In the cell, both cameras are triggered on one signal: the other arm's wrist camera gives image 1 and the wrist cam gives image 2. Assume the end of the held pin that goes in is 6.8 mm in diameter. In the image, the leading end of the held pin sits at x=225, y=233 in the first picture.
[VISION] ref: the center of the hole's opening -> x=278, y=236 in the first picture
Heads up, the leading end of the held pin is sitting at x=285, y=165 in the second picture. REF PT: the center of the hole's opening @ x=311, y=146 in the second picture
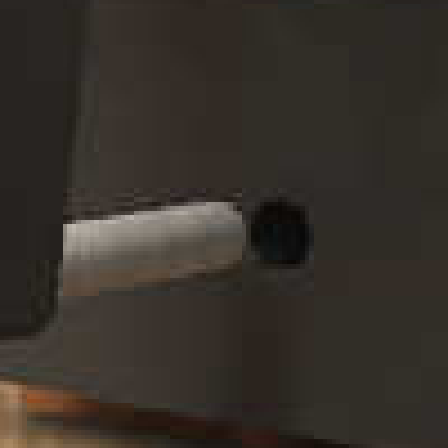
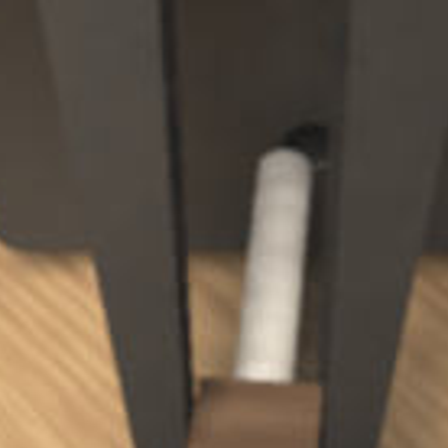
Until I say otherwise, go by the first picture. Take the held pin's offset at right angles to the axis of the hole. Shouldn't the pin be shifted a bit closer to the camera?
Yes
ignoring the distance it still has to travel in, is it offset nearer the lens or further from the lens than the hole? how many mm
further from the lens, 3.3 mm
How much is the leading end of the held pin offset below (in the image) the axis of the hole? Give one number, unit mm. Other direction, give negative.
-1.1
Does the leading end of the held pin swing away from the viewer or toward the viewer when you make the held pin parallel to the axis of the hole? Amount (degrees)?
away, 5°
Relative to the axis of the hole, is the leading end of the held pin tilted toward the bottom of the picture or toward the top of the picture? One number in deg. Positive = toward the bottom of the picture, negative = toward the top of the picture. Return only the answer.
-1
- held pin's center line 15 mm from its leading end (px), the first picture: x=120, y=252
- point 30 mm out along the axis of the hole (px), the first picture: x=83, y=268
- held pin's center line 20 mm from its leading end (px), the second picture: x=273, y=279
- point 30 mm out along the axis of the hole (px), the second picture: x=317, y=313
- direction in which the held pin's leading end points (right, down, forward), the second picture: [0.08, -0.87, 0.49]
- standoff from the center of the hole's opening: 4.2 mm
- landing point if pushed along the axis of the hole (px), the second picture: x=285, y=144
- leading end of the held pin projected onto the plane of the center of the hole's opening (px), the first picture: x=250, y=229
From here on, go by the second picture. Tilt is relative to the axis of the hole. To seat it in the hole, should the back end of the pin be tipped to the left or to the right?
right
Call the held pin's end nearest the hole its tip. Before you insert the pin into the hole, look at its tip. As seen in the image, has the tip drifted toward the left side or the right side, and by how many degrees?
The right side, 5 degrees
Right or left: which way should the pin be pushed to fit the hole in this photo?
It should be pushed to the right.
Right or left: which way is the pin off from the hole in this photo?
It's off to the left.
